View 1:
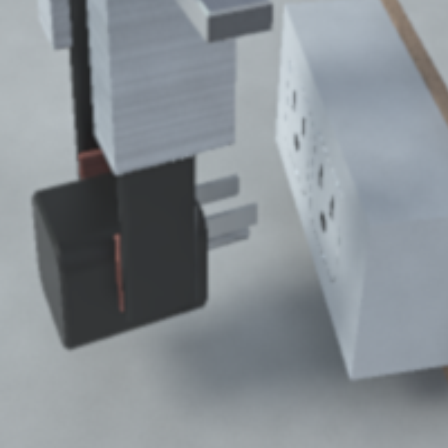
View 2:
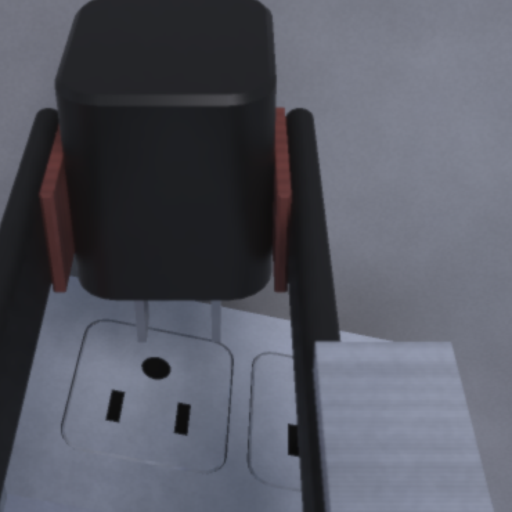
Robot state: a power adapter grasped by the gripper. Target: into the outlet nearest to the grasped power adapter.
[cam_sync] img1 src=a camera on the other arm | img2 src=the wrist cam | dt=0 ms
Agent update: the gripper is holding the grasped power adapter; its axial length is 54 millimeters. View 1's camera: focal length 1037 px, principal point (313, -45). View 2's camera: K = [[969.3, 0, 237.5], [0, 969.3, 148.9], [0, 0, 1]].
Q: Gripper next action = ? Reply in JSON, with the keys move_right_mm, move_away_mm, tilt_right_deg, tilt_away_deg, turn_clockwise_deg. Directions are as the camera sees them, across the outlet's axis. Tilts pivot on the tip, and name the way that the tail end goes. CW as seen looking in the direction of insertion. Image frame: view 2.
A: {"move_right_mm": -1.4, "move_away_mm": -0.9, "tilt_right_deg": 13, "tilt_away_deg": 1, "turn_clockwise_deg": 3}
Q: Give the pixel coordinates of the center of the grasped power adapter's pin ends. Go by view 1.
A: (247, 213)
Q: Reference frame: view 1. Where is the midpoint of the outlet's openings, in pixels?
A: (324, 205)
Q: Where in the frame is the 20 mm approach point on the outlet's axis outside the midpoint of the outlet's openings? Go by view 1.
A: (253, 214)
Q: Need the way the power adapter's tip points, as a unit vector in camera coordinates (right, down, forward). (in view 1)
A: [0.90, -0.16, 0.41]
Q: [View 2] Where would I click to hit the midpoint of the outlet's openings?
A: (152, 391)
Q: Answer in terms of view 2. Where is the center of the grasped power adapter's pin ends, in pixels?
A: (181, 310)
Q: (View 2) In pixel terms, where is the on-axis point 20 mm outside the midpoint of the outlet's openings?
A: (171, 316)
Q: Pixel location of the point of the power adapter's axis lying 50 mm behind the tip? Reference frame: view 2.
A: (170, 64)
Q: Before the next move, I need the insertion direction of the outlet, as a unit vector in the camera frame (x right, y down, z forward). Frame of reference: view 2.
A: [-0.22, 0.80, 0.55]
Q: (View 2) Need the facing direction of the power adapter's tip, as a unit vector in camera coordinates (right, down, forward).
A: [0.00, 0.83, 0.56]
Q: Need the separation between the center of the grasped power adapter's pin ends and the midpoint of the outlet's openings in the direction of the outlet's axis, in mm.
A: 21.3 mm
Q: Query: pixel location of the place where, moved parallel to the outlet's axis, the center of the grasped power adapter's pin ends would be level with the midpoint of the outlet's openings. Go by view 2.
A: (160, 389)
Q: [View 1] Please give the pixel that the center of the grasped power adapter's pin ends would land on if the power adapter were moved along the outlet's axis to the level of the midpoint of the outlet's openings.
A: (323, 204)
